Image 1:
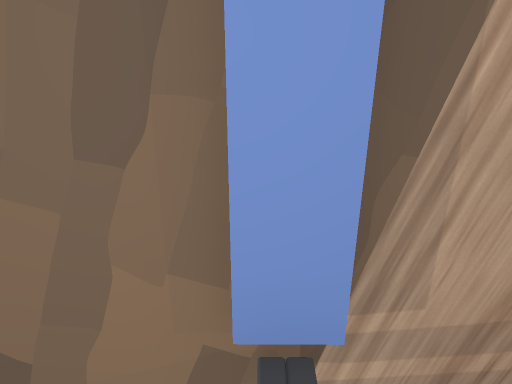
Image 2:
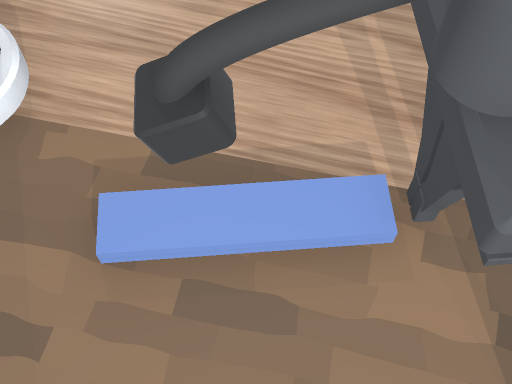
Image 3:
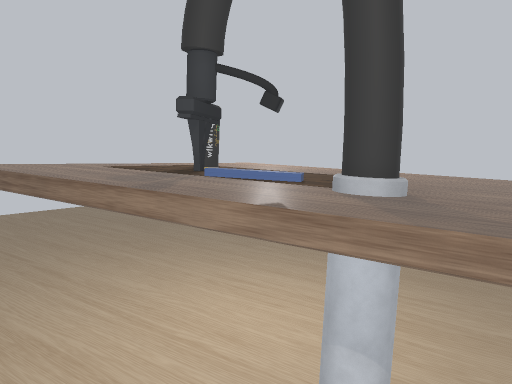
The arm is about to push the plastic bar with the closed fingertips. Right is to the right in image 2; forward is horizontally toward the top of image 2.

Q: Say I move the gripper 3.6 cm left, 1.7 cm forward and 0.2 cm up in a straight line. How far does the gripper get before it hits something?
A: About 1.3 cm
